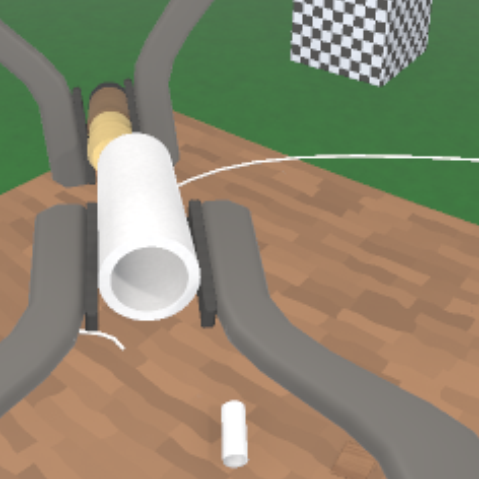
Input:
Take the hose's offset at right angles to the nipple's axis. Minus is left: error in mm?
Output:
3.8 mm

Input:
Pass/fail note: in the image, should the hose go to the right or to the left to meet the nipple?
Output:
To the left

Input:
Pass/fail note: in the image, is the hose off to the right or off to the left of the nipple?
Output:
Off to the right

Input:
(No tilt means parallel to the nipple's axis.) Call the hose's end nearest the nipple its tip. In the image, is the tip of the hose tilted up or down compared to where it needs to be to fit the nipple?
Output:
up

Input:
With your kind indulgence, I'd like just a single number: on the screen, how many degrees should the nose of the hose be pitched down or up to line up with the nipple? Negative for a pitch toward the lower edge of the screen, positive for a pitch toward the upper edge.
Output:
-9°

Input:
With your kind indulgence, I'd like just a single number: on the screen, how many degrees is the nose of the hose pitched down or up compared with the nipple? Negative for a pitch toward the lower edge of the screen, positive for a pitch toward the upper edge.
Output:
+9°
